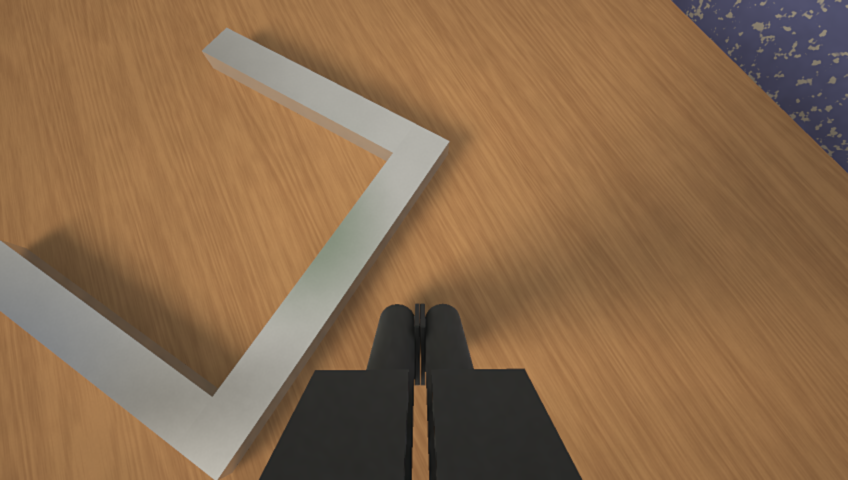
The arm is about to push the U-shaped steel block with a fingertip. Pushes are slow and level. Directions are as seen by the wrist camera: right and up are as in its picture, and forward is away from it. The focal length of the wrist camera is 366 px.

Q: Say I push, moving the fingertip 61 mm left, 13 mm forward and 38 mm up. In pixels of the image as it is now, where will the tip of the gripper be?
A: (278, 233)

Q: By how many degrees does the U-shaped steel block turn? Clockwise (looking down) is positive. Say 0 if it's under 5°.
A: 0

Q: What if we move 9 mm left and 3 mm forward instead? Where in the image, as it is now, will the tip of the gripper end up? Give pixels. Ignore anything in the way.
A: (397, 327)

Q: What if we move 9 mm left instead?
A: (398, 329)
